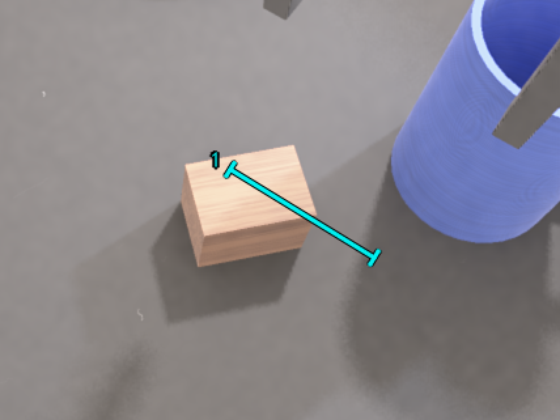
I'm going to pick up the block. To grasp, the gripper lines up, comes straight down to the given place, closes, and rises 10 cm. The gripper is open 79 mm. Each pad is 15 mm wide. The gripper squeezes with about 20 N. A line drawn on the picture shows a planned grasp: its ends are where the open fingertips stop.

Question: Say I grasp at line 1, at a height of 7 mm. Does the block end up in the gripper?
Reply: No.
